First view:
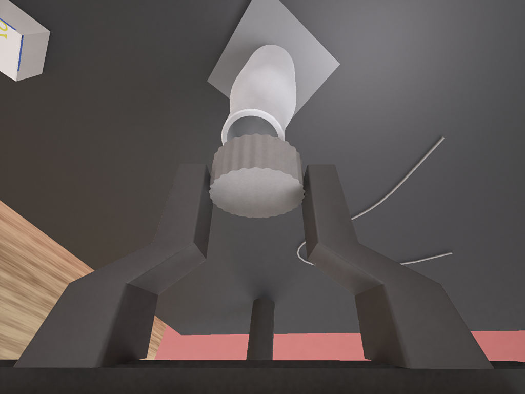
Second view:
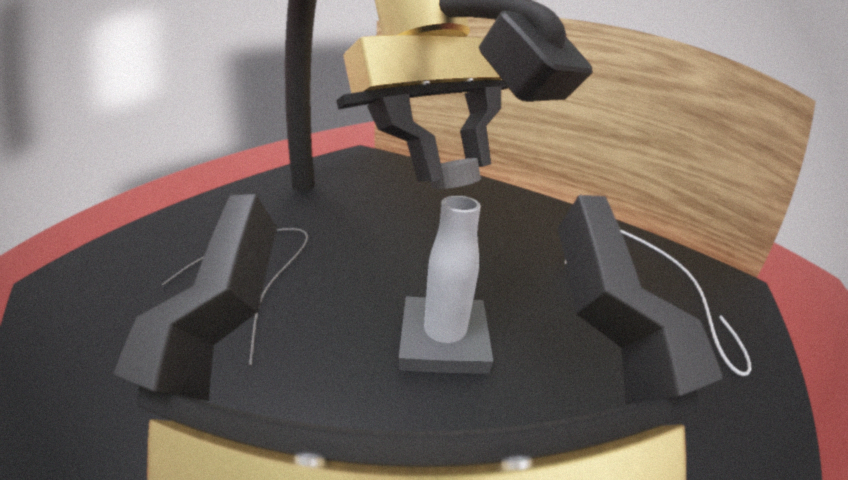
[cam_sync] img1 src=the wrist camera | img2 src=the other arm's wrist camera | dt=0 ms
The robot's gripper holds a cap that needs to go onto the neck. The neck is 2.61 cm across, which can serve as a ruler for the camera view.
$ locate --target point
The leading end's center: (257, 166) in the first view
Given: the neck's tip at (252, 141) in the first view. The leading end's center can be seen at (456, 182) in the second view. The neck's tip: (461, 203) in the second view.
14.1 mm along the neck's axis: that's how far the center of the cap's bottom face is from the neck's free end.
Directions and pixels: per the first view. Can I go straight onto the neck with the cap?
Not yet. Tilt the cap's tail end 9° left and 17° to the near side, pivoting on its leading end. Shift the cap 4 mm left and 2 mm to the near side. Then guide it straight on.
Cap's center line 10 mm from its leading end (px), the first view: (257, 189)
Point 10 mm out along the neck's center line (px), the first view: (249, 153)
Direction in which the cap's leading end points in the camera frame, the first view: [0.00, -0.86, 0.52]
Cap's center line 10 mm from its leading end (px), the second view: (453, 167)
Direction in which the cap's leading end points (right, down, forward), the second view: [0.21, 0.93, 0.30]
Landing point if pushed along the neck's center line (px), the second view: (454, 202)
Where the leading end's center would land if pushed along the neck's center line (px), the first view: (261, 148)
